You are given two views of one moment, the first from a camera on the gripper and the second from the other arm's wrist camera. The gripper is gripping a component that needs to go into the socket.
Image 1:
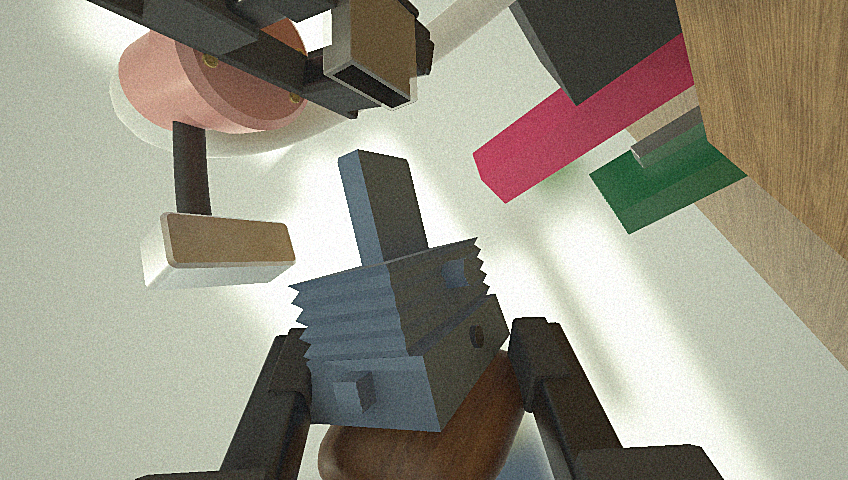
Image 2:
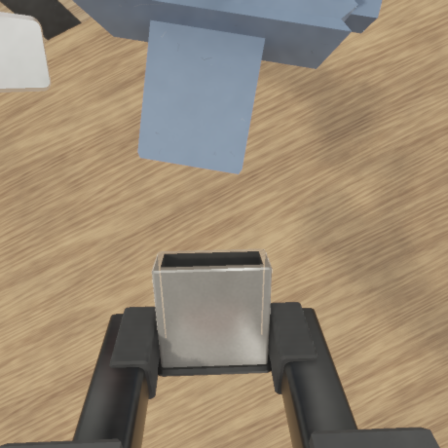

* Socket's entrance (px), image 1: [374, 89]
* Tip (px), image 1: [375, 158]
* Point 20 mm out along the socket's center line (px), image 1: [376, 157]
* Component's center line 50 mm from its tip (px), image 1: [419, 342]
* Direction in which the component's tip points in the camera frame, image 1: [-0.23, -0.97, 0.01]
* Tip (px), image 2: [191, 165]
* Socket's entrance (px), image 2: [211, 258]
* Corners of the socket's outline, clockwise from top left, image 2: [164, 253], [258, 251], [263, 264], [160, 267]
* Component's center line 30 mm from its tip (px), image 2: [211, 17]
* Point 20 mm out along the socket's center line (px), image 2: [209, 177]
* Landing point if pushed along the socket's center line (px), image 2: [195, 253]
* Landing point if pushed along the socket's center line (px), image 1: [372, 78]

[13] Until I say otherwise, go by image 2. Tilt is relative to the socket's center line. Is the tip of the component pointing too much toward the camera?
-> Yes

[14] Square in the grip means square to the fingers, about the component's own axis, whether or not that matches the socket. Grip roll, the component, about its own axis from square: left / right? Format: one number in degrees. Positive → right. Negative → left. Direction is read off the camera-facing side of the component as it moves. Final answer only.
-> +30

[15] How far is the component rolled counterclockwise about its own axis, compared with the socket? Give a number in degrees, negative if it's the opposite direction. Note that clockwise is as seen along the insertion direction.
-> -6

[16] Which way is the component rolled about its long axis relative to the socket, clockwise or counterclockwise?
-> Clockwise

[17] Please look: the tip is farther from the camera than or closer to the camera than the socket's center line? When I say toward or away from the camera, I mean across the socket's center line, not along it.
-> Farther

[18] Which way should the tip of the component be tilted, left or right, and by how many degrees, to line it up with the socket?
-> Right, 10 degrees

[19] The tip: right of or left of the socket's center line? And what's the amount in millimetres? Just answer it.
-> Left, 4.0 mm

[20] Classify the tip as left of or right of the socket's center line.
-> Left
